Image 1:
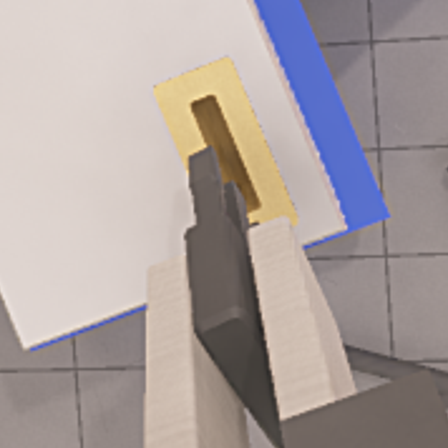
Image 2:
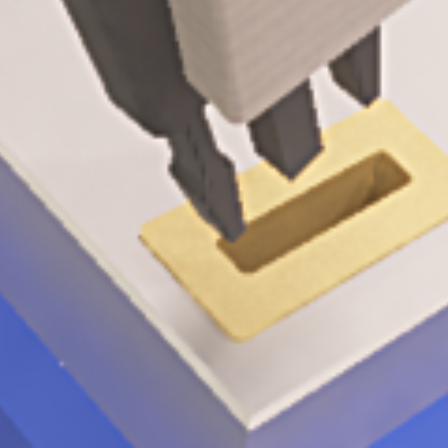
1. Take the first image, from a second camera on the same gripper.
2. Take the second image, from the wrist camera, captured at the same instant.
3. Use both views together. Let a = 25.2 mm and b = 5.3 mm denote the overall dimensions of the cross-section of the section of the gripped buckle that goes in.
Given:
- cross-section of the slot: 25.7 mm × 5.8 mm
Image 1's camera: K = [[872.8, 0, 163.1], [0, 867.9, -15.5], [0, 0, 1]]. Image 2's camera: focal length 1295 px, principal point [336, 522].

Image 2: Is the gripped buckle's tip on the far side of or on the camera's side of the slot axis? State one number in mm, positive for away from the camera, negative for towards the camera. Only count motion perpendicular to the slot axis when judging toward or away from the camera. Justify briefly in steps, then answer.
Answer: Image 2: tip at [290, 153], slot at [317, 210]
Image 1: tip at [226, 193], slot at [225, 155]
Let g be the gap along the axis, d the offset away from image 2's camera, and s the offset to the right in image 2
s ≈ -4.3 mm
In image 2 it looks 4.7 mm out along the axis: 0.67 g + 0.74 d + 0.02 s = 4.7
In image 1 it looks 1.2 mm across the axis (right is positive): -0.94 d + 0.35 s = 1.2
Solving: g = 10.3 mm, d = -2.9 mm
Answer: -2.9
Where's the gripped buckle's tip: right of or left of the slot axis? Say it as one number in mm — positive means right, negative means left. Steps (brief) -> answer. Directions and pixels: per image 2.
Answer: Tip at [290, 153], slot at [317, 210]
Gap along the axis ≈ 10.3 mm
Pushed straight in, it lands at [275, 219]
Its miss has a component of 38.6 px left
Scale that way ≈ 9.02 px/mm
Offset = 38.6 / 9.02 = 4.3 mm
Answer: -4.3
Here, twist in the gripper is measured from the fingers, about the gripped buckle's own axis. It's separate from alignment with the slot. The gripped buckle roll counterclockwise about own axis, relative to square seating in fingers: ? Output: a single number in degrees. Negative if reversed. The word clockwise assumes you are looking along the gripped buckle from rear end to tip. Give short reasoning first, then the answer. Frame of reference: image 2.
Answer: Across its tip, its midline runs from [213, 229] to [365, 79]
Square in the fingers, that would run from [206, 222] to [372, 85]
So it's rolled about 5° counterclockwise
Answer: 5
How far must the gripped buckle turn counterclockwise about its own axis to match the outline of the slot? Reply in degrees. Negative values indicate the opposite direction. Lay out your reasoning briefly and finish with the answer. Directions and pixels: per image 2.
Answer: Across its tip, its midline runs from [213, 229] to [365, 79]
Matched to the slot, that would run from [206, 222] to [372, 85]
So it's rolled about 5° counterclockwise
Answer: -5
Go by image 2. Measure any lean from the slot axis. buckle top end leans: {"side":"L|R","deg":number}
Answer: {"side":"L","deg":13}
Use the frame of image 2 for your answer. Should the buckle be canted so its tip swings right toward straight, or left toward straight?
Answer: Left
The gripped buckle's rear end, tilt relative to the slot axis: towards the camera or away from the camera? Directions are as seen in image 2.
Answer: Towards
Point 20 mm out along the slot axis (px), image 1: [221, 180]
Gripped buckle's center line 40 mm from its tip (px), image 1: [255, 349]
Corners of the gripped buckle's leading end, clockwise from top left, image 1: [186, 156], [211, 144], [264, 229], [240, 240]
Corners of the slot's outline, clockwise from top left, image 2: [211, 241], [383, 147], [416, 180], [245, 278]
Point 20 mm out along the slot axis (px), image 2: [352, 74]
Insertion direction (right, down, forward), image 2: [-0.19, 0.46, 0.87]
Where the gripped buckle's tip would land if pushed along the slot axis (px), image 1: [227, 180]
